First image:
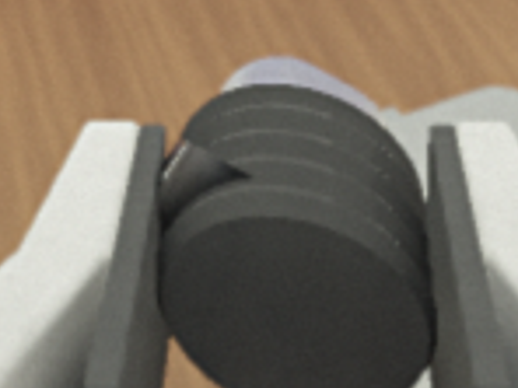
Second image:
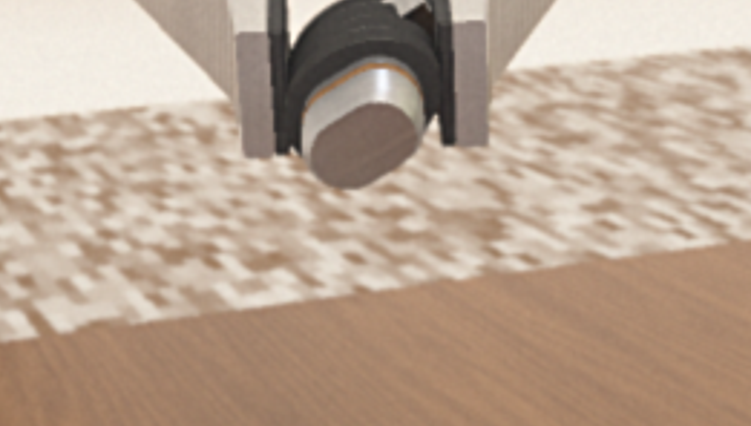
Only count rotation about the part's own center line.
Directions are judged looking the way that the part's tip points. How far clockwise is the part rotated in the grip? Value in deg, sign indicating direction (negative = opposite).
+31
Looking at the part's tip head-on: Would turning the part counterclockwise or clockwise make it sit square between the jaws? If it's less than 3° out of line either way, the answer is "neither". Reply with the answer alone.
Clockwise
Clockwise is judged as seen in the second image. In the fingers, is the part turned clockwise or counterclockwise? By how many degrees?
31° counterclockwise
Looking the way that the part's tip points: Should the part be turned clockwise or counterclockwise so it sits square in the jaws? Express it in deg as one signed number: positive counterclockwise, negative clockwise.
+31
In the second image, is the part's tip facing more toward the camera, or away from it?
Toward
